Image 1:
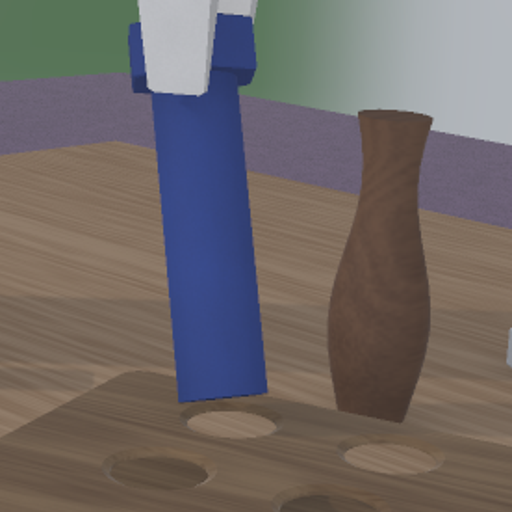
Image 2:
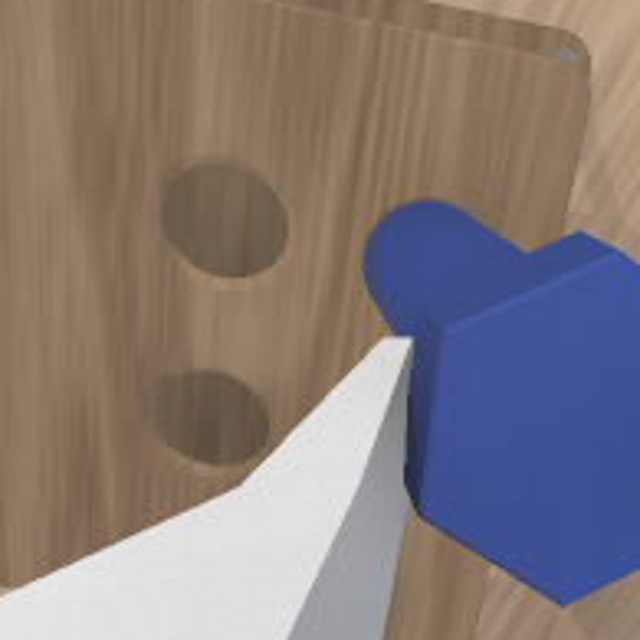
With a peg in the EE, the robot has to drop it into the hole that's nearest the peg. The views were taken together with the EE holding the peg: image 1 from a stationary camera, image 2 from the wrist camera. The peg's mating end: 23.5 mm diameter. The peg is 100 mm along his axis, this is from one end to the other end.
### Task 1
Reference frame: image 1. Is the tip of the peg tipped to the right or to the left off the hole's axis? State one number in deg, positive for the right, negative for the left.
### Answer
9

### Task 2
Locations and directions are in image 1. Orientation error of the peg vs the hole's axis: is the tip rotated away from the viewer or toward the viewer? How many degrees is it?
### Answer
Toward, 20 degrees

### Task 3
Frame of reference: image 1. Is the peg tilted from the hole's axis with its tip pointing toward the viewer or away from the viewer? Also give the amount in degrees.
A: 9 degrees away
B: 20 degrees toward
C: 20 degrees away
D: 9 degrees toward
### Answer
B

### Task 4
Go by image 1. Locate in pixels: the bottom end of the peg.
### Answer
(223, 397)

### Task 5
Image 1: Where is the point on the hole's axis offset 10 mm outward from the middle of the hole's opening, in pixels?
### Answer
(234, 382)

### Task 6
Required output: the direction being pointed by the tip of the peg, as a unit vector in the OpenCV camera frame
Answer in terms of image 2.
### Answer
[-0.28, -0.22, 0.94]

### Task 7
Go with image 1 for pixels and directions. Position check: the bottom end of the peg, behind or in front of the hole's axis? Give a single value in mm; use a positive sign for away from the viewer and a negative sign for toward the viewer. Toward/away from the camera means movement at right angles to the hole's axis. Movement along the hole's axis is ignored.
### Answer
0.2

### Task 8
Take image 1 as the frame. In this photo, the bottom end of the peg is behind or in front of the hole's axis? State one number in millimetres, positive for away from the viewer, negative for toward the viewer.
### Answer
0.2

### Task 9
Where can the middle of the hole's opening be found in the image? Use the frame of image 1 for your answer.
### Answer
(232, 419)

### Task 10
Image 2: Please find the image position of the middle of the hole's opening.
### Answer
(433, 264)

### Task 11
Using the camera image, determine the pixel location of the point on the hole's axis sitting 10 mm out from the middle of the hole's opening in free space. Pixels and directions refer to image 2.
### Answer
(427, 287)

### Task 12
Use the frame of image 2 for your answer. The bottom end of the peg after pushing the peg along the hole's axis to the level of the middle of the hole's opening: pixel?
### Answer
(431, 252)

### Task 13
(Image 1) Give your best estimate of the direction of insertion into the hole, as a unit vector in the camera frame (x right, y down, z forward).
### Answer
[-0.07, 0.98, 0.19]

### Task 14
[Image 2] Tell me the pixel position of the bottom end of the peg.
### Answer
(427, 264)

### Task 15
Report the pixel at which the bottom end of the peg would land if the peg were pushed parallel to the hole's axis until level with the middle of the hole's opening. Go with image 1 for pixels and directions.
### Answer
(222, 418)
